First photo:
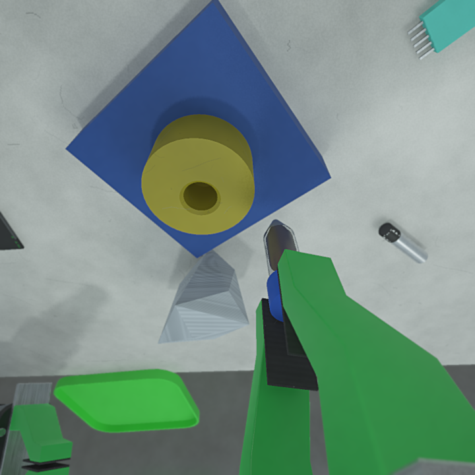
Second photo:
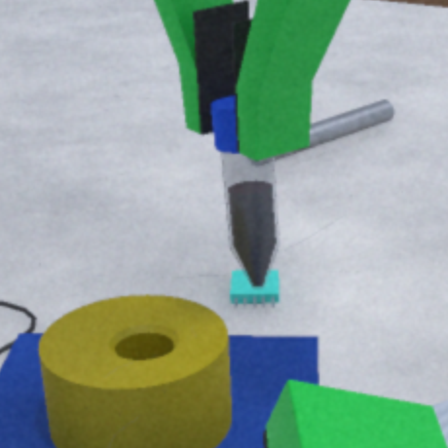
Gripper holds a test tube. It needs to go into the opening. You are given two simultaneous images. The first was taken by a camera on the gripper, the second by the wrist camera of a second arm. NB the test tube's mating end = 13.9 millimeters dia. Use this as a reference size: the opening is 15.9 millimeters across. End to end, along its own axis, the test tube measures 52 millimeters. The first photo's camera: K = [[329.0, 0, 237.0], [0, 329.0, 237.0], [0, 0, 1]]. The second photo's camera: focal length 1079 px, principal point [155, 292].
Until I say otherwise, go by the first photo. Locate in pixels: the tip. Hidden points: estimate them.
[275, 222]

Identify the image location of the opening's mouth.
[200, 198]

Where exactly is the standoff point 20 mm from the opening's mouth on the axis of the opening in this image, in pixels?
[196, 225]

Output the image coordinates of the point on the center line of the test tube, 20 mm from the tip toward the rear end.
[281, 248]

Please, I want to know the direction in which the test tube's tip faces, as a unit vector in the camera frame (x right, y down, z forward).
[-0.03, -0.59, 0.81]

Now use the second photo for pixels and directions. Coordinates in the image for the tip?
[258, 287]

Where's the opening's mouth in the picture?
[144, 341]

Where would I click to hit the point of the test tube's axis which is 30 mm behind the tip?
[249, 183]

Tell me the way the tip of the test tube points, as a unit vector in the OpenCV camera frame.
[0.11, 0.92, 0.38]

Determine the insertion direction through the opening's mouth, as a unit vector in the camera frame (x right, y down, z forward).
[0.07, 0.89, 0.45]

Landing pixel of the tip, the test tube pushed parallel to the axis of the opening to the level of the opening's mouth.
[258, 304]

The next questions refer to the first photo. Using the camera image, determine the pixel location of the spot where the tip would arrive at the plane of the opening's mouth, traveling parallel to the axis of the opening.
[274, 215]

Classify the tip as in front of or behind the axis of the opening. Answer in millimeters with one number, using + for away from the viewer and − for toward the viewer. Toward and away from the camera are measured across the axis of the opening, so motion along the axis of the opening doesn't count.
10

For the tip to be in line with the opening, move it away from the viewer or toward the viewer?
toward

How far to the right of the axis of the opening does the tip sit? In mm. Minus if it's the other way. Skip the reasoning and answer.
35

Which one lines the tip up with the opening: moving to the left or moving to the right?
left

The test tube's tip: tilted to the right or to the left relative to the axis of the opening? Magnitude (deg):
left, 1.4°

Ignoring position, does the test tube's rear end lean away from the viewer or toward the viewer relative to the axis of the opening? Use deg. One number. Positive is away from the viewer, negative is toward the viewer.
-4.8

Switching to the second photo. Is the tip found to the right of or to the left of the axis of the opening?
right

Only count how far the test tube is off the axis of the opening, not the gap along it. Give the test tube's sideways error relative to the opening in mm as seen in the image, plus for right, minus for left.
+32 mm

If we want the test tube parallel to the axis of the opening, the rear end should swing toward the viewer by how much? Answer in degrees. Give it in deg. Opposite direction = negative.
4.4

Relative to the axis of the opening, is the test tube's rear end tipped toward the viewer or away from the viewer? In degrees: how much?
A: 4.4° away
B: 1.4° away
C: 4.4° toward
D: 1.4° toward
A

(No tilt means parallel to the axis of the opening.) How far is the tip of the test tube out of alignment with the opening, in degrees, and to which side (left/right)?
2.3 degrees, right

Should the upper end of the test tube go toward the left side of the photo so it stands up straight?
No
